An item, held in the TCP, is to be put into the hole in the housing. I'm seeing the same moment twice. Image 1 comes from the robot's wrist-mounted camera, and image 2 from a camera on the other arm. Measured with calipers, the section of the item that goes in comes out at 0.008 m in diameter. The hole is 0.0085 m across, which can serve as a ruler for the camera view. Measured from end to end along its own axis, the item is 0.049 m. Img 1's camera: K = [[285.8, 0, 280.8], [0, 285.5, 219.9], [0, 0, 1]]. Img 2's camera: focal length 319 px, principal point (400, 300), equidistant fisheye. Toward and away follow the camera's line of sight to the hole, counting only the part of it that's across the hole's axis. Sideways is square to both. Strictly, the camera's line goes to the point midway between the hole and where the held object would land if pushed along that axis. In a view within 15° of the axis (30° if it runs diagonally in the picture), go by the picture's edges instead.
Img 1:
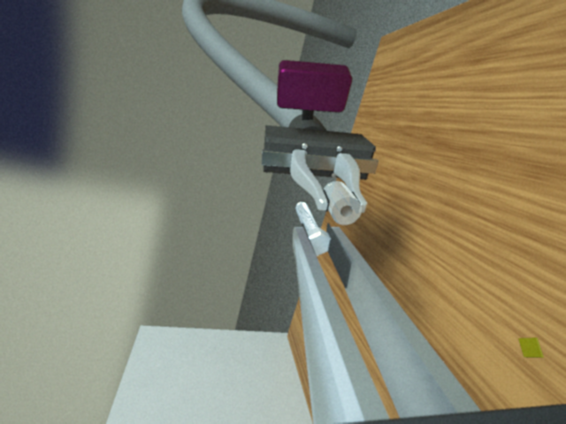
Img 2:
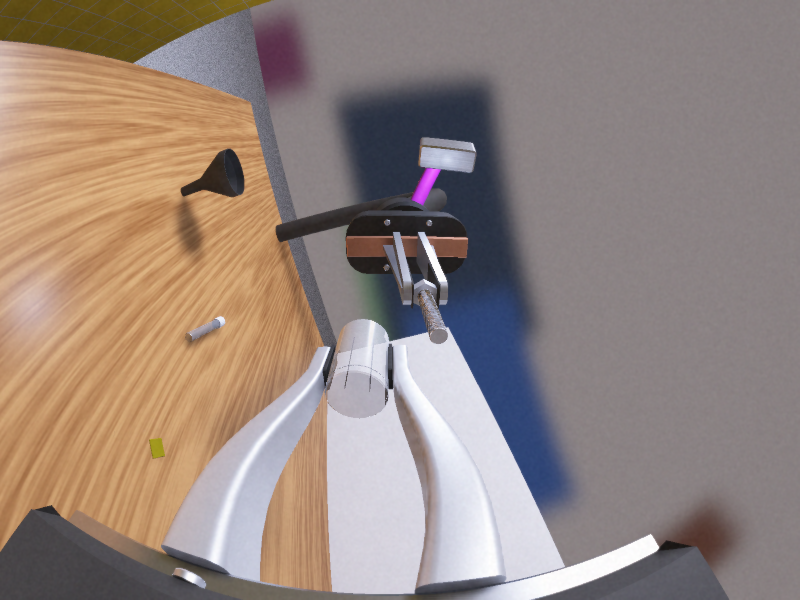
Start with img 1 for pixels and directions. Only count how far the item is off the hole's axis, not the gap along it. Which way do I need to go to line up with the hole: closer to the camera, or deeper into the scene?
Deeper into the scene.
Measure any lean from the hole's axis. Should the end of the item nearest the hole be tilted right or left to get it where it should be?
right
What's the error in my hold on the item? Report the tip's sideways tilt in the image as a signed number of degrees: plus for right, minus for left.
-2°
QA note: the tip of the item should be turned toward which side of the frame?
Right
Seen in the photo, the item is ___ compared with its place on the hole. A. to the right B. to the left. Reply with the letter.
B
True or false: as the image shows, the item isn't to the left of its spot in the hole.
False
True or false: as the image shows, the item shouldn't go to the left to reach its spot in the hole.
True
